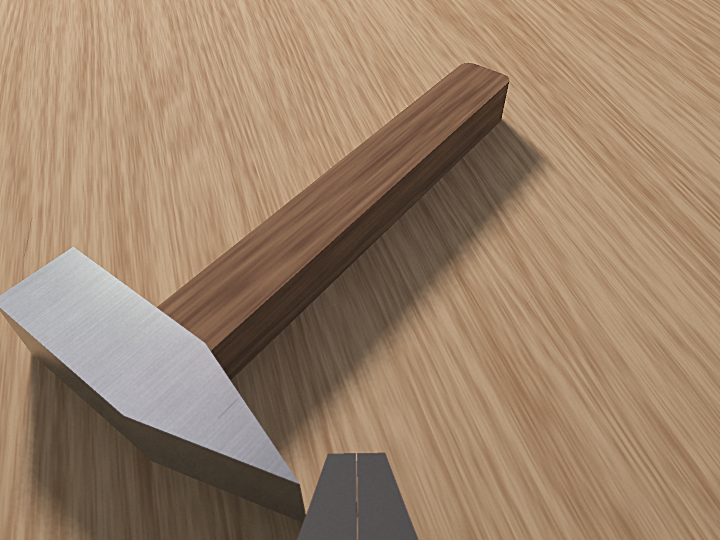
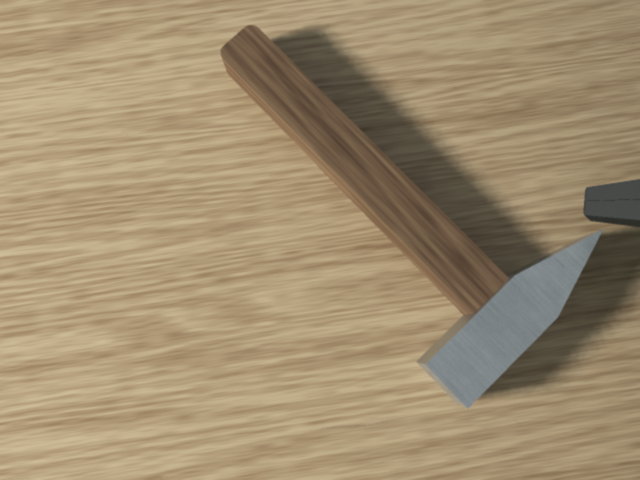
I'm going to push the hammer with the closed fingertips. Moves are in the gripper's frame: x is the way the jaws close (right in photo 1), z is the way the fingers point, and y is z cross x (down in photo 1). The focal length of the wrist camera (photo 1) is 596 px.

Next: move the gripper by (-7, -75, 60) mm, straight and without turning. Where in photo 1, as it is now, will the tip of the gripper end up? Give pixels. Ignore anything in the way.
(331, 158)

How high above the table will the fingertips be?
45 mm

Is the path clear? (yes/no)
yes
